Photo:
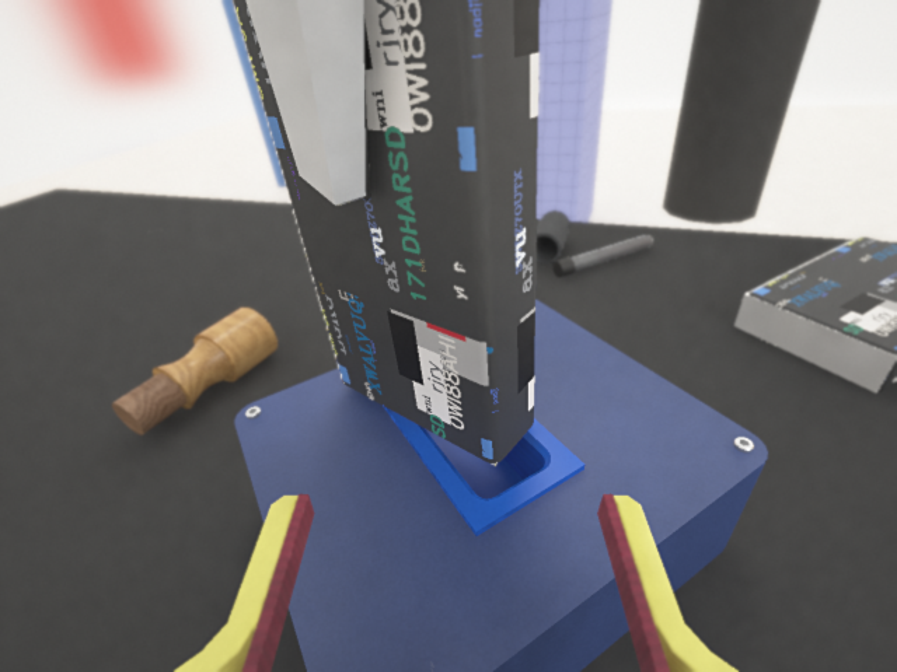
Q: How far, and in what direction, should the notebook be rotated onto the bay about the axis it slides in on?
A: 20 degrees clockwise
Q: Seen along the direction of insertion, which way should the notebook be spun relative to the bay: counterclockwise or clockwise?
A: It should be spun clockwise.
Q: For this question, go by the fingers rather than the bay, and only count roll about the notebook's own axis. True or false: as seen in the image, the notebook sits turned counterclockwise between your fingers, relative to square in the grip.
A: True
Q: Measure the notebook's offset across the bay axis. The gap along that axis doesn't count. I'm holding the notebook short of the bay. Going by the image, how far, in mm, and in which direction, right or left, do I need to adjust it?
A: 6 mm, right
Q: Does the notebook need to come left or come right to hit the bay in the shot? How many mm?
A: Right, 6 mm
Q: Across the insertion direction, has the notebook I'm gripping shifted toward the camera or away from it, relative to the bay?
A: It has shifted away from the camera.
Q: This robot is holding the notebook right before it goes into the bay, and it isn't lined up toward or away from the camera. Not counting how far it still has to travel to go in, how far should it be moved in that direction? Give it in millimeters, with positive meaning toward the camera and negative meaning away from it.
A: +3 mm
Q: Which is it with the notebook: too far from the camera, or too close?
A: Too far from the camera, 3 mm.
